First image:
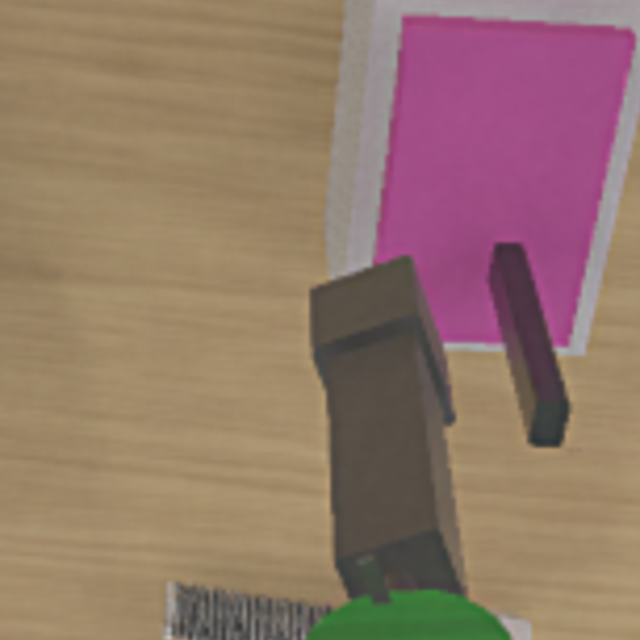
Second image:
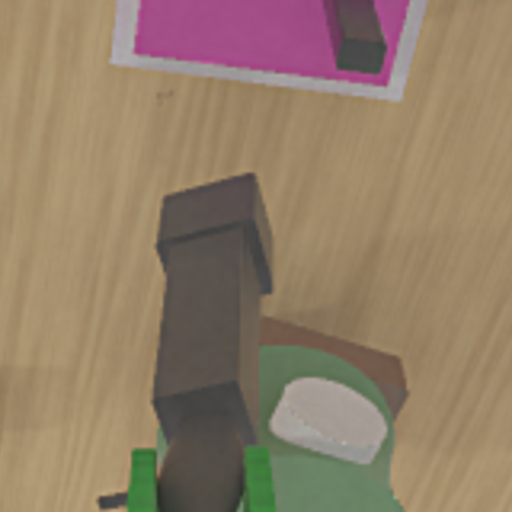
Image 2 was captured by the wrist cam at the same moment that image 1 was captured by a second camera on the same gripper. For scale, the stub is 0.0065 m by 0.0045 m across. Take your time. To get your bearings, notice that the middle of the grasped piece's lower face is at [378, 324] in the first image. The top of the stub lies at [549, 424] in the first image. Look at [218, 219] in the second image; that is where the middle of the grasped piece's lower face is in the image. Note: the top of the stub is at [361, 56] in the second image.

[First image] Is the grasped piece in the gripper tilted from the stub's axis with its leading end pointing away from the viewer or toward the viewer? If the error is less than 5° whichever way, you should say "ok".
ok

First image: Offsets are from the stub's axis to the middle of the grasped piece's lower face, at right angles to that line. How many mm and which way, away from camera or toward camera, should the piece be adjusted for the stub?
23.0 mm away from the camera.

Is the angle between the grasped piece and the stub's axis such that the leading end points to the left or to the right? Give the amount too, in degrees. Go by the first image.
Right, 1°

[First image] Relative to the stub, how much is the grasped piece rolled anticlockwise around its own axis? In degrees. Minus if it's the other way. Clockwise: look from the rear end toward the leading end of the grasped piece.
25
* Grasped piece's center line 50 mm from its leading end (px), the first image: [403, 587]
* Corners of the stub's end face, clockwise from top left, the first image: [536, 401], [572, 402], [562, 447], [526, 446]
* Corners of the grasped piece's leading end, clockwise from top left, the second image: [160, 195], [255, 169], [275, 243], [183, 267]
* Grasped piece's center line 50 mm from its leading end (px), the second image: [205, 421]
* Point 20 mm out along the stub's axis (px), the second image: [375, 112]
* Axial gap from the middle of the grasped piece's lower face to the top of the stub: 6.4 mm
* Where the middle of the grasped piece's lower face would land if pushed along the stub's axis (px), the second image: [218, 200]
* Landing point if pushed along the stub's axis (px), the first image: [374, 296]
